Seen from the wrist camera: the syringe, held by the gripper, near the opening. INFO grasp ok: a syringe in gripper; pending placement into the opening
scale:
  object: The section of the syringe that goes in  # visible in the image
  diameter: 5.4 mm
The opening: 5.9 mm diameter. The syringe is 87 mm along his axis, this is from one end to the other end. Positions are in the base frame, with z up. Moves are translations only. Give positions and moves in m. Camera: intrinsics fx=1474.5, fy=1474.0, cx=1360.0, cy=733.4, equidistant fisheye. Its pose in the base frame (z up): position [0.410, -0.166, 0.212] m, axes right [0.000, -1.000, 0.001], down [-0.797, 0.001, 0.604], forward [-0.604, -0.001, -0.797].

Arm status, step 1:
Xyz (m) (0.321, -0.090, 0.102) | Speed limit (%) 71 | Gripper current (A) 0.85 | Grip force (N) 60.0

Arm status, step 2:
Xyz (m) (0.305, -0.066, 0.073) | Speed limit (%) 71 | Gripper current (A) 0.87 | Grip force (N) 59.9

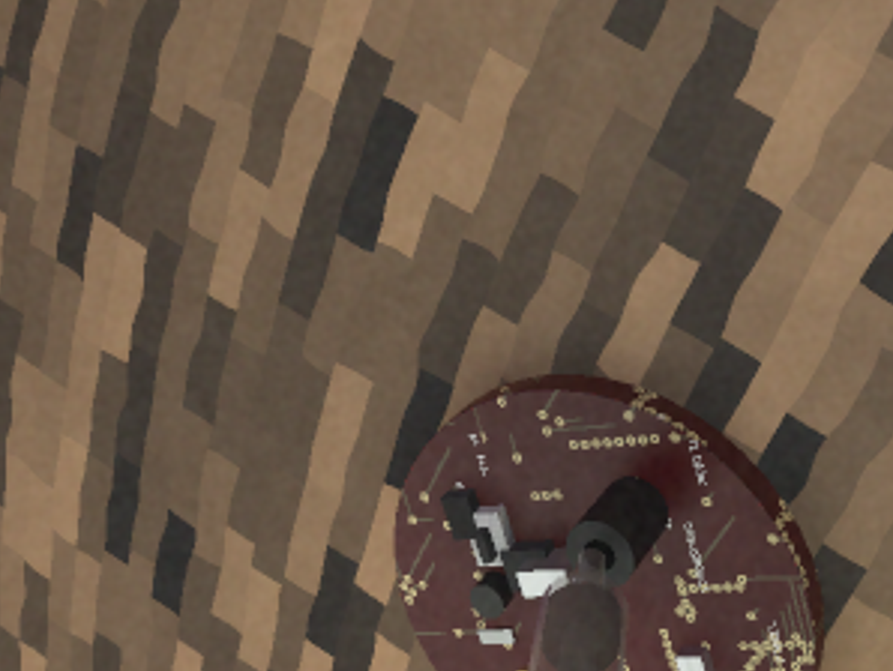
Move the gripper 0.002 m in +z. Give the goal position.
(0.305, -0.066, 0.075)
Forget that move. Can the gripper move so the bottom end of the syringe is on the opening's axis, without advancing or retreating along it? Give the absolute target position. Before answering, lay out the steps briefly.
Now at (0.305, -0.066, 0.073)
Move by (-0.001, 0.000, 0.000)
x: 0.305 - 0.001 = 0.304
y: -0.066 + 0.000 = -0.066
z: 0.073 + 0.000 = 0.073
Answer: (0.304, -0.066, 0.073)
